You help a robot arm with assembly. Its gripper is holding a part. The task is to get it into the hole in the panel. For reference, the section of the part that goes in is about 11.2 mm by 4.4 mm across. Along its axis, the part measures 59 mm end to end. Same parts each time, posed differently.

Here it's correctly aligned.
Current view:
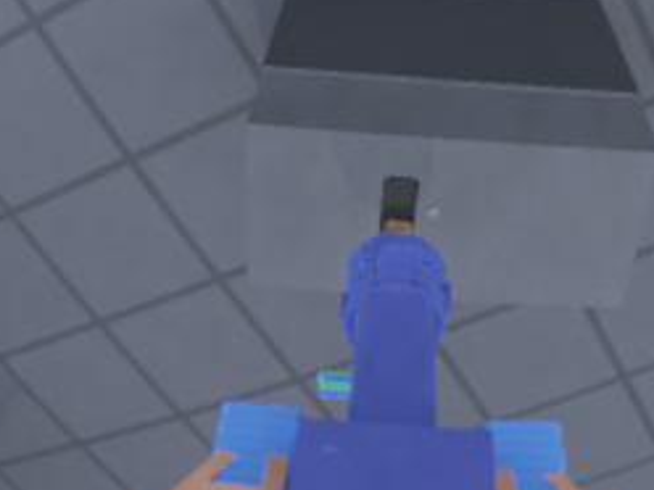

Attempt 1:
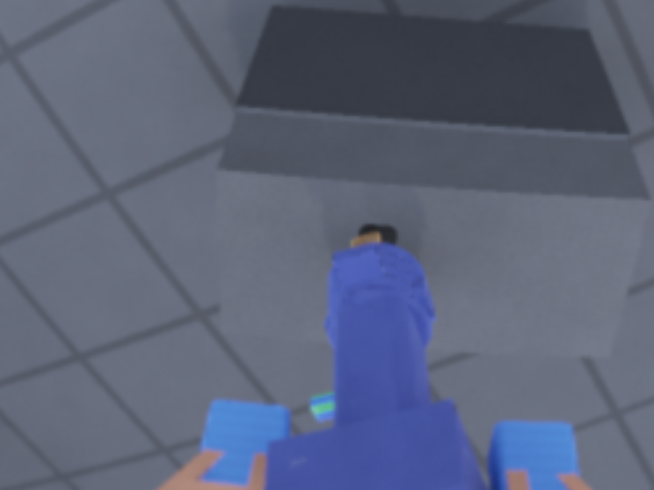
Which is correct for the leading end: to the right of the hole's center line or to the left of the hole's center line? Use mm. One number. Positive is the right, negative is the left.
0.0

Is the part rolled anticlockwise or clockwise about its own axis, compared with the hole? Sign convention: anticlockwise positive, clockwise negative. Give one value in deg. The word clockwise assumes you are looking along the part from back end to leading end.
21.2

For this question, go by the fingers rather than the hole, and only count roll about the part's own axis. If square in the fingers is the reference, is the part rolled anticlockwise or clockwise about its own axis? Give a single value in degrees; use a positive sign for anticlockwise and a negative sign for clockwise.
21.3

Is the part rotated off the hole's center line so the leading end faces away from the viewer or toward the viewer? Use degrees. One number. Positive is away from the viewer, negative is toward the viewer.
3.0

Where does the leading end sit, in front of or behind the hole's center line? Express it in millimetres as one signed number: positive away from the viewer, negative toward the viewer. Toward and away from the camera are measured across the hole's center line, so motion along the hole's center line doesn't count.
-0.2

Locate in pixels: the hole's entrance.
(376, 257)

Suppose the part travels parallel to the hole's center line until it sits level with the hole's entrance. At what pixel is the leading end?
(376, 256)

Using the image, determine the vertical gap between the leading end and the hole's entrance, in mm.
1.4 mm

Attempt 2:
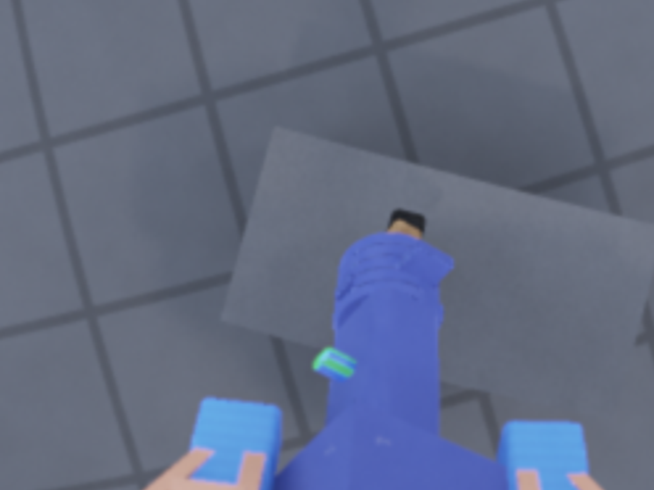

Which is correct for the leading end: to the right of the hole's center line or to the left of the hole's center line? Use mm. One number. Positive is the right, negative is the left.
-1.6

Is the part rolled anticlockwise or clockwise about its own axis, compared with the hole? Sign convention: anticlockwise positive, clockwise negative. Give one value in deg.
-19.8

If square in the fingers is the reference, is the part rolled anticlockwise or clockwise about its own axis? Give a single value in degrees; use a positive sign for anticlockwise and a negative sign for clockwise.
-30.1

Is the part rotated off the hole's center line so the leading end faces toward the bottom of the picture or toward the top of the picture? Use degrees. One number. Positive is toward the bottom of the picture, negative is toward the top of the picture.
-34.9

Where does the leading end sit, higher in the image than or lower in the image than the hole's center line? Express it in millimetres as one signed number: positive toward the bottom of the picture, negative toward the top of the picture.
-0.4

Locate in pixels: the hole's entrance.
(400, 249)

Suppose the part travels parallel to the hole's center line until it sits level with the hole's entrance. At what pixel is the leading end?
(390, 246)

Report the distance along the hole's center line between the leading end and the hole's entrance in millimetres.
Can't tell exactly from nearly end-on: roughly 0 to 15 mm. A side view would help.

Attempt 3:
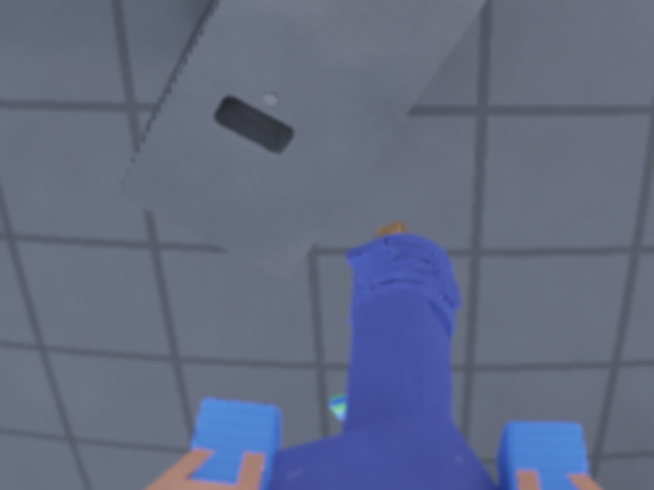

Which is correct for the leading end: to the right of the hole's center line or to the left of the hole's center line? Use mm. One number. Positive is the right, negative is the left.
25.8

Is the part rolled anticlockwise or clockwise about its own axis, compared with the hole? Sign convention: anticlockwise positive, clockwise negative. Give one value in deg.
-33.0

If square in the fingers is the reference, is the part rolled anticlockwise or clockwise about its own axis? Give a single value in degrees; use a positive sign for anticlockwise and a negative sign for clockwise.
30.1

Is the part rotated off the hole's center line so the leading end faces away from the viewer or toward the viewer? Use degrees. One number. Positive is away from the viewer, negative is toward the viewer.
0.0

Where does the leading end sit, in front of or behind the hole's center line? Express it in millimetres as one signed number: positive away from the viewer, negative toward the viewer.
11.6

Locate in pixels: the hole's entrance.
(253, 125)

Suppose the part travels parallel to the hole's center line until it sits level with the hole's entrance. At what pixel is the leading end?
(405, 209)

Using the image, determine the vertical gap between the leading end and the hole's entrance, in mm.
10.6 mm

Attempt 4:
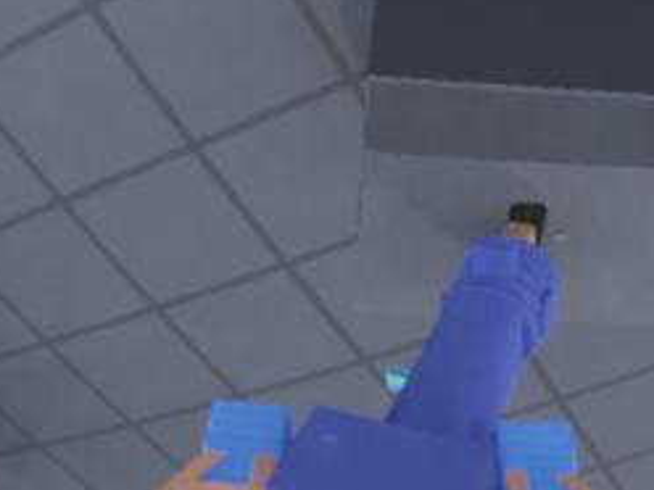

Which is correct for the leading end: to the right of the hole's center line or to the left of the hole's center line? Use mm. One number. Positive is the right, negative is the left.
-0.5

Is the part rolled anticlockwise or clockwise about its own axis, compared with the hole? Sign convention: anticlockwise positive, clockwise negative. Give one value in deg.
10.9

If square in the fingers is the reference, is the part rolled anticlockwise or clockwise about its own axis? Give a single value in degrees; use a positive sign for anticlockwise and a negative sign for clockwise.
10.7

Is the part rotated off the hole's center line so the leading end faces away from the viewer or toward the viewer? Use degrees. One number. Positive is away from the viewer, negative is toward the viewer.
6.2

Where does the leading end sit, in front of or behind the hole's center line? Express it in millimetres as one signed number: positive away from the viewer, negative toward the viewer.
1.6

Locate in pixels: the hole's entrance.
(523, 234)

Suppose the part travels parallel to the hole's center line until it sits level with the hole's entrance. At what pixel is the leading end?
(521, 242)

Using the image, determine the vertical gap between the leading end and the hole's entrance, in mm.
2.1 mm

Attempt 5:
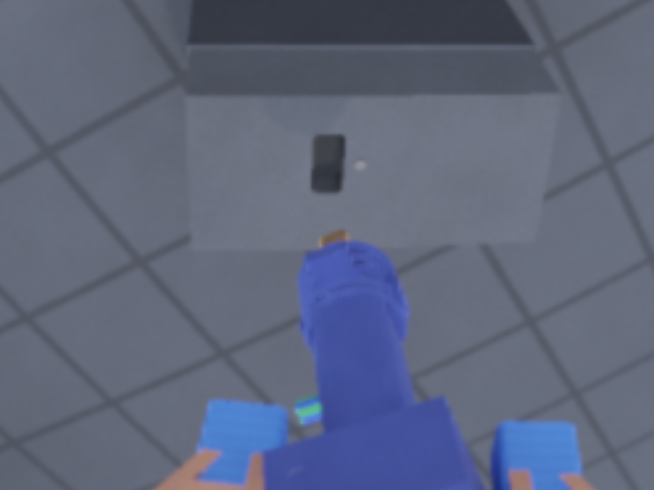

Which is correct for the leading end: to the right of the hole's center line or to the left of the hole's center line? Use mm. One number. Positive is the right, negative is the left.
-0.1

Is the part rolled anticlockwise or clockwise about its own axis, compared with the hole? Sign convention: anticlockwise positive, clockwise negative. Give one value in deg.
21.9

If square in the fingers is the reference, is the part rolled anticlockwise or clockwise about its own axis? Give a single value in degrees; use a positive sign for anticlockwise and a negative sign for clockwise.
22.5

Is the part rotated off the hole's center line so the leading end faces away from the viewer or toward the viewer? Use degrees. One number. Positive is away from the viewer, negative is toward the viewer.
3.1

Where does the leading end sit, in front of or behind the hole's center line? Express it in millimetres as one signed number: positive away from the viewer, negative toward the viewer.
0.5

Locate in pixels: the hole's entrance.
(328, 164)

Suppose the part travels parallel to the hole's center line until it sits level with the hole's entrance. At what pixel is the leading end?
(328, 166)

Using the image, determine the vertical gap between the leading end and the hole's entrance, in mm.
26.2 mm

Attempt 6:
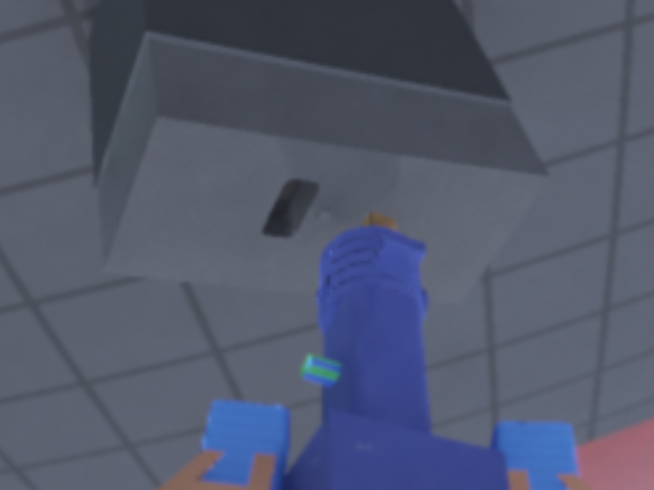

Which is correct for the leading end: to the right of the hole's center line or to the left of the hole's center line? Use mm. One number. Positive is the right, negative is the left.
9.9

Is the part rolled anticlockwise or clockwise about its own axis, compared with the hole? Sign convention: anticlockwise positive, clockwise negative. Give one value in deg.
-2.0

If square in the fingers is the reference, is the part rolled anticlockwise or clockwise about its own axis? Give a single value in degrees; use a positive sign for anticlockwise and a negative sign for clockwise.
-21.1

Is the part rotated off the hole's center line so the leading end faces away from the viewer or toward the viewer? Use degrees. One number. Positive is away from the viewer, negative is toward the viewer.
12.1

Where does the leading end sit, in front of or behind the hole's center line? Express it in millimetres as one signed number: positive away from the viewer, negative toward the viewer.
5.1

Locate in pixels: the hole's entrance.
(290, 209)

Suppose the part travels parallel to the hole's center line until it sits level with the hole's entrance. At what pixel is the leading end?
(358, 212)

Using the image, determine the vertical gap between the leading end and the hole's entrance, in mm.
6.0 mm

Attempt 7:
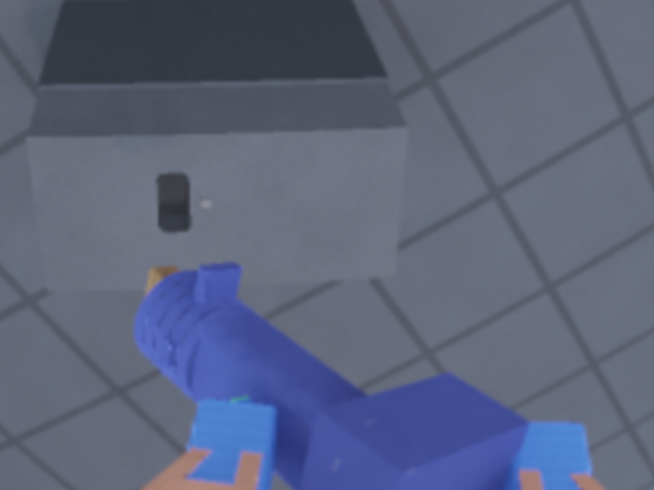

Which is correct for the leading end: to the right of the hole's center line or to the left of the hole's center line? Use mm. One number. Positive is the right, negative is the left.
-2.8

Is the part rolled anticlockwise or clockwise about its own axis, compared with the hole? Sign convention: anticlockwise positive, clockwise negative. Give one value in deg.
-15.6

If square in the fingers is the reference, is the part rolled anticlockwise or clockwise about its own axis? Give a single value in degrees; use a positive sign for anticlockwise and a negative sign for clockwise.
-11.9

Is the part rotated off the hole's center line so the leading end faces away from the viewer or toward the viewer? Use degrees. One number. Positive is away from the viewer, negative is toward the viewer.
7.1

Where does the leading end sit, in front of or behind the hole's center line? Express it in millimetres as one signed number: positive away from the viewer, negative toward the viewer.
-2.4

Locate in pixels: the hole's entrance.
(173, 203)

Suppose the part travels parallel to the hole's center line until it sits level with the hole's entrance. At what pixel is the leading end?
(157, 191)

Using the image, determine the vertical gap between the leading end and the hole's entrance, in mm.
29.6 mm
